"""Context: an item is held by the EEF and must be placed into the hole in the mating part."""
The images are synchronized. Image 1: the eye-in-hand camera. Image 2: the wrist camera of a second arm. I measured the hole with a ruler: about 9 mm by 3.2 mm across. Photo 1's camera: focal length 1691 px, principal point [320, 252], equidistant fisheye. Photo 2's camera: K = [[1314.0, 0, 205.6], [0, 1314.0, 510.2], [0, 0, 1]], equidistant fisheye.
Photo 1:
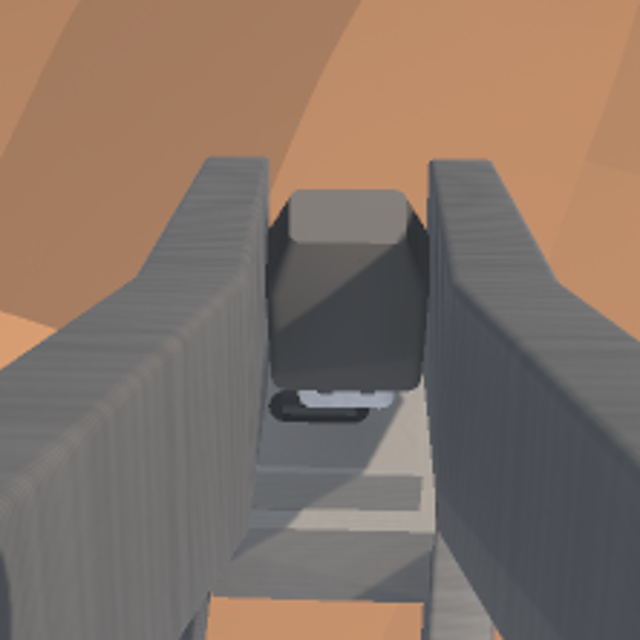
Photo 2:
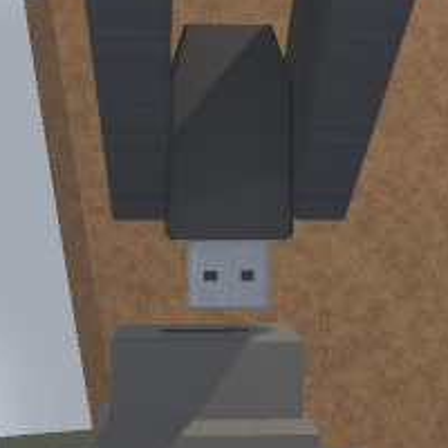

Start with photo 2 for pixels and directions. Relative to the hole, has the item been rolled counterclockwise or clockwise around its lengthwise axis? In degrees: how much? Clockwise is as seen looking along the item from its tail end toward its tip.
Counterclockwise, 1°
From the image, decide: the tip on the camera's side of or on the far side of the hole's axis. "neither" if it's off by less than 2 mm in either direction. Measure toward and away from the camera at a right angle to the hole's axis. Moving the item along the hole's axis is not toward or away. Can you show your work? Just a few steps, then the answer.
Photo 2: tip at [228, 307], hole at [204, 330]
Photo 1: tip at [346, 396], hole at [319, 406]
Let g be the gap along the axis, d the offset away from photo 2's camera, and s the offset to the right in photo 2
s ≈ 2.4 mm
In photo 2 it looks 2.3 mm out along the axis: 0.99 g + 0.11 d = 2.3
In photo 1 it looks 0.9 mm out along the axis: 0.47 g + 0.88 d - 0.09 s = 0.9
Solving: g = 2.3 mm, d = 0.0 mm
Answer: neither
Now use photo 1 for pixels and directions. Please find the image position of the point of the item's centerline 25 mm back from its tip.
[347, 239]
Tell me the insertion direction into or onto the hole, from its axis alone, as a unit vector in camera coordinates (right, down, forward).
[0.01, 0.55, 0.84]
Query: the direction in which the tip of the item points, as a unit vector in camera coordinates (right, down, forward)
[0.01, 0.55, 0.84]
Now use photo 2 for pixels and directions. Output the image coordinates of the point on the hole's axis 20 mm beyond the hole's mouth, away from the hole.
[203, 131]
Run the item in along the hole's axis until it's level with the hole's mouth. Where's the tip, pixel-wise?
[228, 330]
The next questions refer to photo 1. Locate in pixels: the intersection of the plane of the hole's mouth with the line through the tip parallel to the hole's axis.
[346, 408]
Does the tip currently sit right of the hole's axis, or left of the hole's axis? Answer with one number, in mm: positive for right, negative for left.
2.4
